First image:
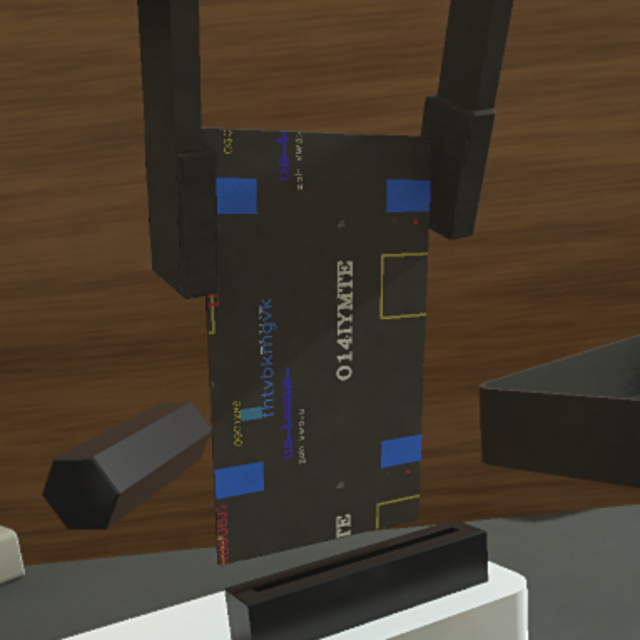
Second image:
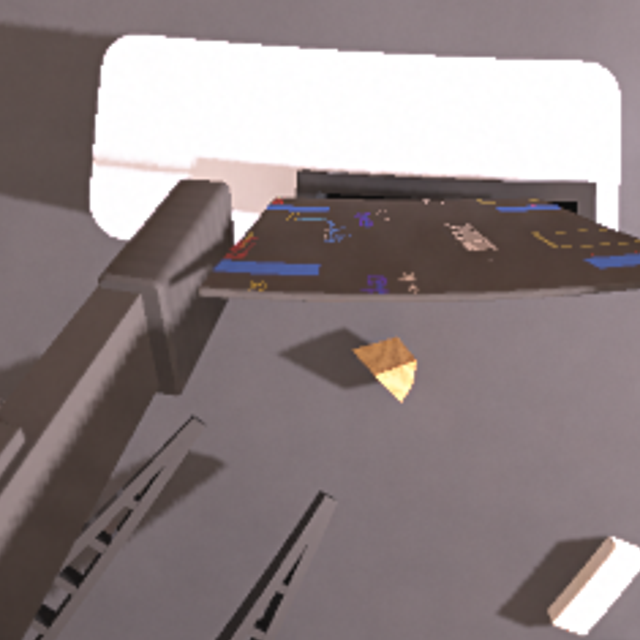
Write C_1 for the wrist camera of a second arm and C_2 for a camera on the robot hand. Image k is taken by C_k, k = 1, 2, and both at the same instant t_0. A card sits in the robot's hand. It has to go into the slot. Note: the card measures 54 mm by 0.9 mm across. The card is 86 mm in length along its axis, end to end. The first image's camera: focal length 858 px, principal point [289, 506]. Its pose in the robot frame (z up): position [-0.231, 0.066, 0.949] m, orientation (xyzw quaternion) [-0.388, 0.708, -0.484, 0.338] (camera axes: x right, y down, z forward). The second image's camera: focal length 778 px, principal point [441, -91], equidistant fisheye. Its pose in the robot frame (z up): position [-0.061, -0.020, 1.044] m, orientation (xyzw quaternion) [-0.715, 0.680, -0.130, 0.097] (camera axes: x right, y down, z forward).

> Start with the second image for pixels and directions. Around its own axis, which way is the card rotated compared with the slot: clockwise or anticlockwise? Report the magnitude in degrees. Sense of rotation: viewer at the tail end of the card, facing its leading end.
anticlockwise, 2.4°
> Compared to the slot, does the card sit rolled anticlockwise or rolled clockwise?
anticlockwise
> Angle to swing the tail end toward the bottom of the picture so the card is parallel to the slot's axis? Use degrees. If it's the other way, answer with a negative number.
-3.4
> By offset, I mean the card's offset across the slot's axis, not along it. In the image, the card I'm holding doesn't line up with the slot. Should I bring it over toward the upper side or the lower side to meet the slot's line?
lower
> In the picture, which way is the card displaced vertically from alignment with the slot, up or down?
Up
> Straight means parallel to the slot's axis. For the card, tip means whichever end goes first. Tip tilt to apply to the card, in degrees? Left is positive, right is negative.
-3.9°
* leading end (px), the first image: [324, 541]
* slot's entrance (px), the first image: [361, 557]
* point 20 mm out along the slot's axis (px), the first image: [354, 475]
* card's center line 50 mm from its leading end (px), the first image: [324, 318]
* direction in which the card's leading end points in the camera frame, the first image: [0.01, 0.95, 0.32]
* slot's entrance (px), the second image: [447, 206]
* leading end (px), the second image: [407, 201]
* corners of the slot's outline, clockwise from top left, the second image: [316, 192], [577, 201], [576, 215], [315, 206]
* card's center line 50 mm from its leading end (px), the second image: [435, 240]
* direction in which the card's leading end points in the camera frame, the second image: [-0.12, 0.26, 0.96]
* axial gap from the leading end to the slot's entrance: 6.2 mm
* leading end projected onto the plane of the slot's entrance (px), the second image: [407, 200]
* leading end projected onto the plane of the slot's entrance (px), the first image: [326, 566]
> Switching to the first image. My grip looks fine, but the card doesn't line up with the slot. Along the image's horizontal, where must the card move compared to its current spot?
To the right of it.
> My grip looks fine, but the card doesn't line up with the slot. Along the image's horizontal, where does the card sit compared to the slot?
To the left of it.
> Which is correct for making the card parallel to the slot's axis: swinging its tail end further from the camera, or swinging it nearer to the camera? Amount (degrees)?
further, 0.8°
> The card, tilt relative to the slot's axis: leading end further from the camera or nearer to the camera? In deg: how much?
further, 0.8°
